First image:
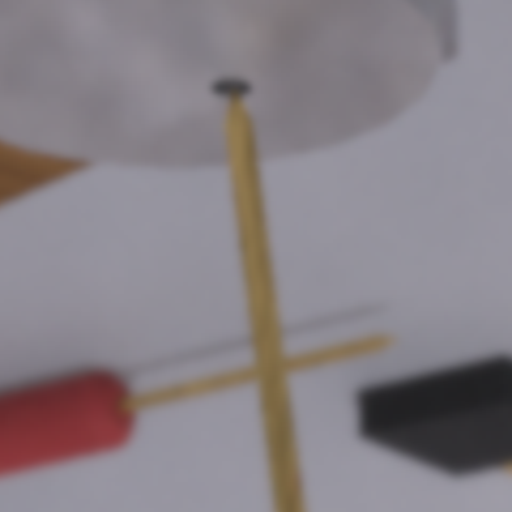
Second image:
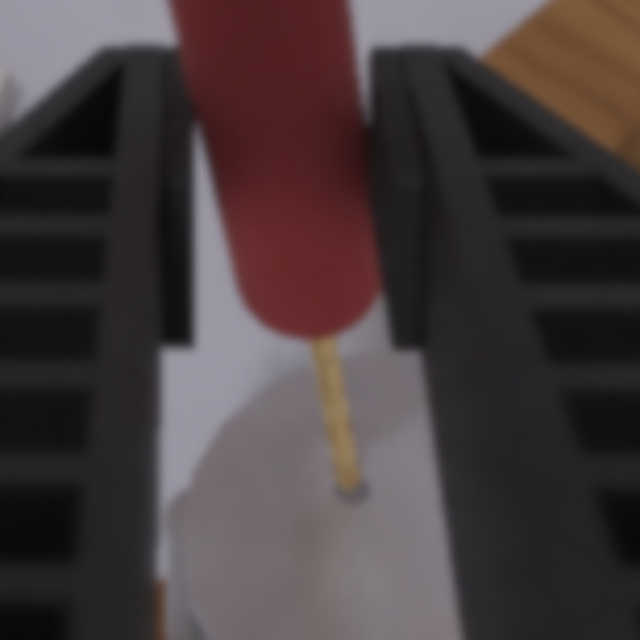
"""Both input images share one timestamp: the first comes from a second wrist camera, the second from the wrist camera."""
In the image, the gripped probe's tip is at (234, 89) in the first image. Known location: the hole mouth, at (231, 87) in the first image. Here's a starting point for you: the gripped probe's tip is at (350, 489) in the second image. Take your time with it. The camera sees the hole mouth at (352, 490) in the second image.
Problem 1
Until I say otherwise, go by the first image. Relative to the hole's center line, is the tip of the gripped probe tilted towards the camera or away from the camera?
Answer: Away
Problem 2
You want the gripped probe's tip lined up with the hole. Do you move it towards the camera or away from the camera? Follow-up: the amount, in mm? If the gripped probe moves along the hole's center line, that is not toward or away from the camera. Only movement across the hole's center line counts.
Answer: Away, 0.1 mm
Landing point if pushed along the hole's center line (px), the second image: (350, 491)
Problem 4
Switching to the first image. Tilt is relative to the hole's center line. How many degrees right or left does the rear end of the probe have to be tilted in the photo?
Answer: 6° left.
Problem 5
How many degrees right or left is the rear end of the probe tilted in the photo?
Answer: 6° right.
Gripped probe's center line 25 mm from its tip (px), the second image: (326, 363)
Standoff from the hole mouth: 0.2 mm
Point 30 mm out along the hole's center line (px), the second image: (366, 237)
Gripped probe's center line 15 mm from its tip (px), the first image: (260, 288)
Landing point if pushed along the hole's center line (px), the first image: (234, 87)
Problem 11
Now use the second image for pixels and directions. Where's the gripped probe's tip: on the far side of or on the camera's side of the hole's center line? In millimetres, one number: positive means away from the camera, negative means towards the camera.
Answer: -0.1
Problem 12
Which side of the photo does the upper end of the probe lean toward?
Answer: The left.
